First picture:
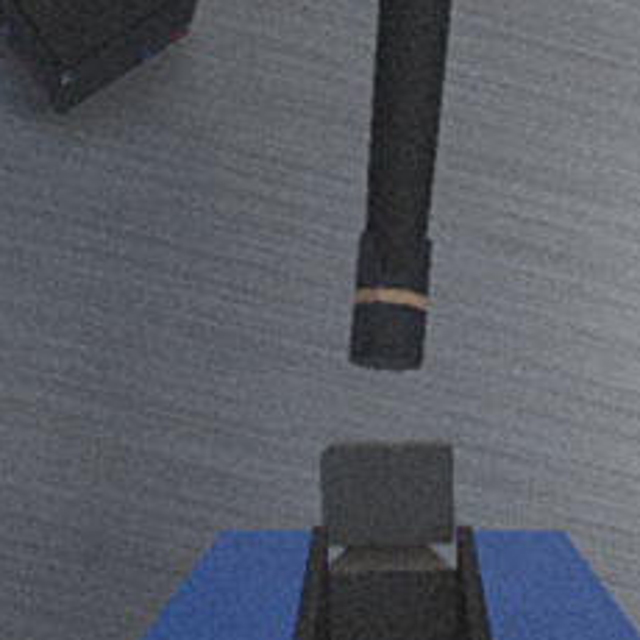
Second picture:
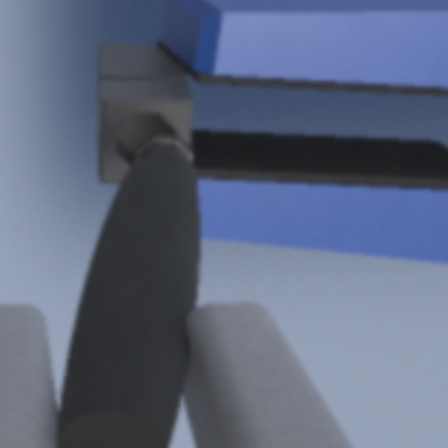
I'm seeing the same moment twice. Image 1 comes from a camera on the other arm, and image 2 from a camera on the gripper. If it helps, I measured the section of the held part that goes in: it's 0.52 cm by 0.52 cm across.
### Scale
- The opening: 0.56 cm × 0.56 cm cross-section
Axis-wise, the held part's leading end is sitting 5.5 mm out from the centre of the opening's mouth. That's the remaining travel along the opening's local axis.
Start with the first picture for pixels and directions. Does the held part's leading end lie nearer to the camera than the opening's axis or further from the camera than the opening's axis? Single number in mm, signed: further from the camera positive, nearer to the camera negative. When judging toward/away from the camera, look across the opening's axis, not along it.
-1.6

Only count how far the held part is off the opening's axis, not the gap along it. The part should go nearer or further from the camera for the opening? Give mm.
Further, 1.6 mm.

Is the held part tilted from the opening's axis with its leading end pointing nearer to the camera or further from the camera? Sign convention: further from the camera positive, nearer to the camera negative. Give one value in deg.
-6

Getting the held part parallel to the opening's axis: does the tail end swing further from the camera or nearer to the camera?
Nearer

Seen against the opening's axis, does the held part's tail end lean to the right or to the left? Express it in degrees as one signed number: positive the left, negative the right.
-6

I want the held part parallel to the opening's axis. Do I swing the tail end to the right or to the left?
Left
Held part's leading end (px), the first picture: (385, 364)
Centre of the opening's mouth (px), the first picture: (384, 443)
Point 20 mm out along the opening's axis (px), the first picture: (379, 165)
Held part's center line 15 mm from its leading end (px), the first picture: (402, 160)
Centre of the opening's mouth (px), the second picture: (145, 142)
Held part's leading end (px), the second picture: (164, 159)
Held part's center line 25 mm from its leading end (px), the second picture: (153, 217)
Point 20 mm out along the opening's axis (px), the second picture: (154, 209)
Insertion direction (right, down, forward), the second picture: [0.08, -0.38, 0.92]
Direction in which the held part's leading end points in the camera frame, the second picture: [0.17, -0.27, 0.95]
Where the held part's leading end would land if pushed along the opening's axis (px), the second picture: (161, 142)
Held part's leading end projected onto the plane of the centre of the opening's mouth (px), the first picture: (386, 442)

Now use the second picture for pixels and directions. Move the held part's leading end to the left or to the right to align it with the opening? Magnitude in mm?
Left, 1.5 mm

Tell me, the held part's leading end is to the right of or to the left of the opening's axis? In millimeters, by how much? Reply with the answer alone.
Right, 1.5 mm
